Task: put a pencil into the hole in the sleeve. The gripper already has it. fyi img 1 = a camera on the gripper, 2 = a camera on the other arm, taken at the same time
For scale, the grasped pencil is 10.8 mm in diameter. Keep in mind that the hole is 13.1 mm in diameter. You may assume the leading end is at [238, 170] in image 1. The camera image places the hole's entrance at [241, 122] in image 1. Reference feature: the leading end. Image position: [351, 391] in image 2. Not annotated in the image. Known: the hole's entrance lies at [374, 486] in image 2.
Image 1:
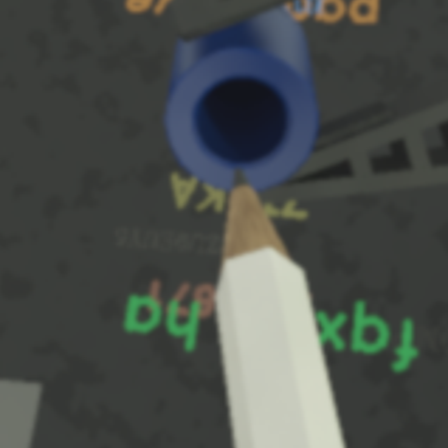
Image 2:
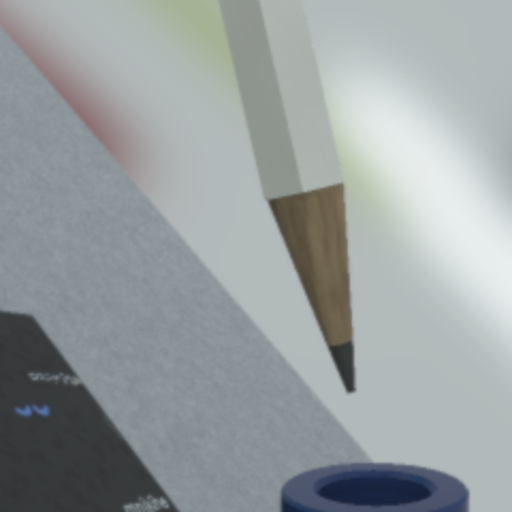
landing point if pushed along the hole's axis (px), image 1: [238, 142]
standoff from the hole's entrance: 0.0107 m

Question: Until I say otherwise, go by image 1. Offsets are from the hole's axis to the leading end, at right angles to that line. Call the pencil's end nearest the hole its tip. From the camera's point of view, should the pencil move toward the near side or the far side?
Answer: Toward the near side.
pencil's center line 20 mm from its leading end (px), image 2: [313, 225]

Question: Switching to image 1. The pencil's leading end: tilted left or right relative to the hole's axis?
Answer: left

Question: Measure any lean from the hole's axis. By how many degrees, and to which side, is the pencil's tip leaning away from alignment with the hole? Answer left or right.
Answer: 6.0 degrees, left
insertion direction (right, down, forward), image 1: [-0.01, -0.26, 0.96]
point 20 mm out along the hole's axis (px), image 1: [241, 176]
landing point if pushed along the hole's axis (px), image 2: [351, 483]

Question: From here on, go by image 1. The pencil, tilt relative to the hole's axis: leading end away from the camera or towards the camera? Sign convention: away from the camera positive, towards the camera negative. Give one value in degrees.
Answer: -11.6

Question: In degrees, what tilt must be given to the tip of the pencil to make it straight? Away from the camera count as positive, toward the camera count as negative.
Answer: +11.6°
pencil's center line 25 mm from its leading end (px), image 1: [259, 287]
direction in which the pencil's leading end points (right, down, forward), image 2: [0.22, 0.97, 0.02]

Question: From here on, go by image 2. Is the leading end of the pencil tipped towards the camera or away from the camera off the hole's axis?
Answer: away

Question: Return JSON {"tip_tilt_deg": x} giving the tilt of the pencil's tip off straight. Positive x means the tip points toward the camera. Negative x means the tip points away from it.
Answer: {"tip_tilt_deg": -2.5}
